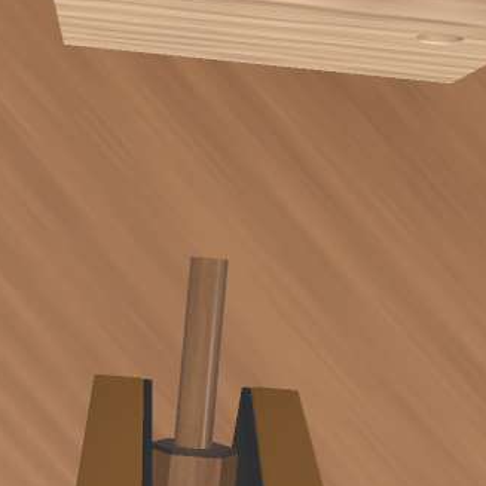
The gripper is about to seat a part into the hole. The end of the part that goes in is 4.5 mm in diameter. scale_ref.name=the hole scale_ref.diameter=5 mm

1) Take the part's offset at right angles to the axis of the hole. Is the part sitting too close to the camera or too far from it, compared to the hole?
Too far
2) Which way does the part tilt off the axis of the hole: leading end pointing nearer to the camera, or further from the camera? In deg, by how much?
0°
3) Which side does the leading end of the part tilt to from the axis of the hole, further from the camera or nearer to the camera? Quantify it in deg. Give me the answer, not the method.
0°
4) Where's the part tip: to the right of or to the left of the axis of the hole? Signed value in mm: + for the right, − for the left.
-23.8
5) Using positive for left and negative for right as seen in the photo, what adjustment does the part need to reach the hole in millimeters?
-23.8 mm
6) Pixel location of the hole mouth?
(439, 39)
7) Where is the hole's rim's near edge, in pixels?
(442, 34)
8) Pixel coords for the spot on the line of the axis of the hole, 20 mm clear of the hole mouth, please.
(424, 219)
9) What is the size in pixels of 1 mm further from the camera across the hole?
2.1
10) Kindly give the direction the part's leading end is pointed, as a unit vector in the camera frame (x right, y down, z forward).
[0.09, -1.00, 0.02]
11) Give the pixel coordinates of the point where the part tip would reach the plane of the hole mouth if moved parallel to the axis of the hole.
(229, 36)
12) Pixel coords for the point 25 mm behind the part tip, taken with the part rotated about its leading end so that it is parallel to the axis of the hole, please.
(190, 471)
